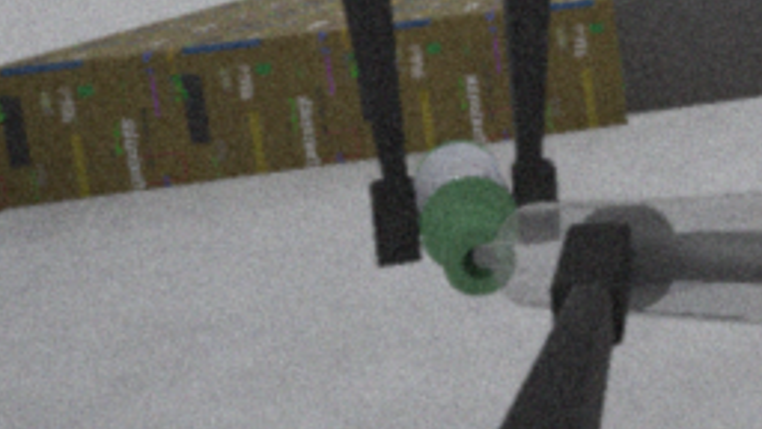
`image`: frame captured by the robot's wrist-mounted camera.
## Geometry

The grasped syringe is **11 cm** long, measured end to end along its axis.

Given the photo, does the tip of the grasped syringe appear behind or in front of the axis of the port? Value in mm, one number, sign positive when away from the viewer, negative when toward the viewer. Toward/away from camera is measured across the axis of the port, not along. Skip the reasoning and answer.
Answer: -3.8
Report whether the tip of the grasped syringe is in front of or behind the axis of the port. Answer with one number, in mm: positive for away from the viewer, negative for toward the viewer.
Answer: -3.8
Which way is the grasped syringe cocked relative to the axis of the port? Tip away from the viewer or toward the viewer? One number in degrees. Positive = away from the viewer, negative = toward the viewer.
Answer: 9
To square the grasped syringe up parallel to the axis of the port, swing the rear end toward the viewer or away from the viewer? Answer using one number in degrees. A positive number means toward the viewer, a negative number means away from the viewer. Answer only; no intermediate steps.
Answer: -9
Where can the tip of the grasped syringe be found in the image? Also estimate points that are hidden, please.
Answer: [483, 255]
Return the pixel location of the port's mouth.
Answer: [480, 262]
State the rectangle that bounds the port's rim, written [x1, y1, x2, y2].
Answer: [462, 245, 498, 279]
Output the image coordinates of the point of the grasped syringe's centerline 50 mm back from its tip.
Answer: [647, 256]
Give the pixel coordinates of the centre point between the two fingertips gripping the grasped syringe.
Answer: [747, 248]
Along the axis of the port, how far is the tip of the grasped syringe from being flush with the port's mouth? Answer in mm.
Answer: 7.8 mm
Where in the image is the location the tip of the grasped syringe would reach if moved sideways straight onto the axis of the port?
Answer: [484, 276]
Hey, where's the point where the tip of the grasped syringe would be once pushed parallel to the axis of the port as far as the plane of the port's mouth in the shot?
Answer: [479, 241]
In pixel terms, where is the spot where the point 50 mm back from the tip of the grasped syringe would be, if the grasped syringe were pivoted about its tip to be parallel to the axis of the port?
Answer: [516, 370]
